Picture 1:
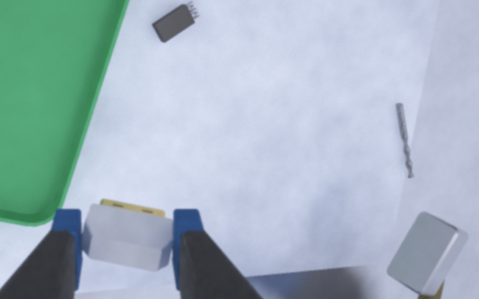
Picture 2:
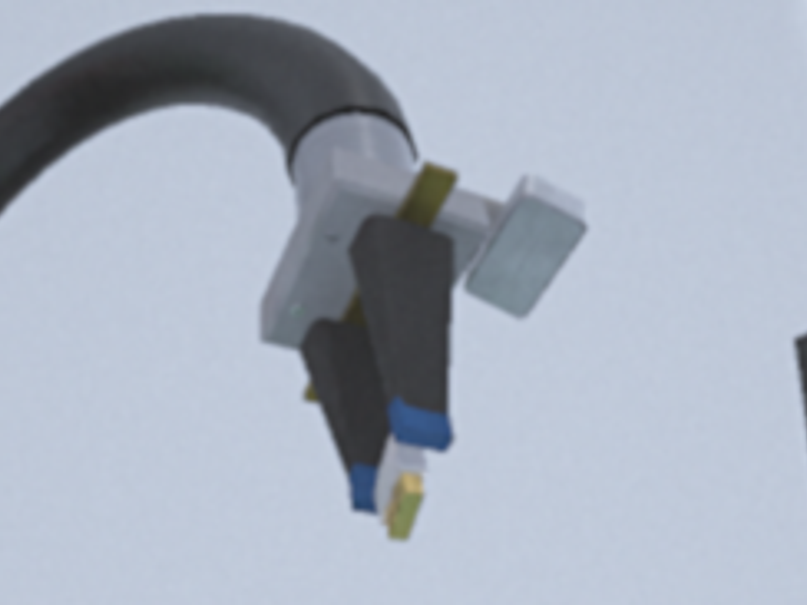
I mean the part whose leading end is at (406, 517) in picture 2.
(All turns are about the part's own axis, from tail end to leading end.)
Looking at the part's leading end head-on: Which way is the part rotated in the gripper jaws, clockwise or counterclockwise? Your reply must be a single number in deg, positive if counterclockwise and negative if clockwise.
+10.3

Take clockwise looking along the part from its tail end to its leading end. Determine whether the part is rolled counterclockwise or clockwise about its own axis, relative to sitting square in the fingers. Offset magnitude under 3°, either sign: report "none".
clockwise

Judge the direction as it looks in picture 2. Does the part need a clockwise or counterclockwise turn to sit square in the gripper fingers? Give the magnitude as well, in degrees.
clockwise, 10.3°
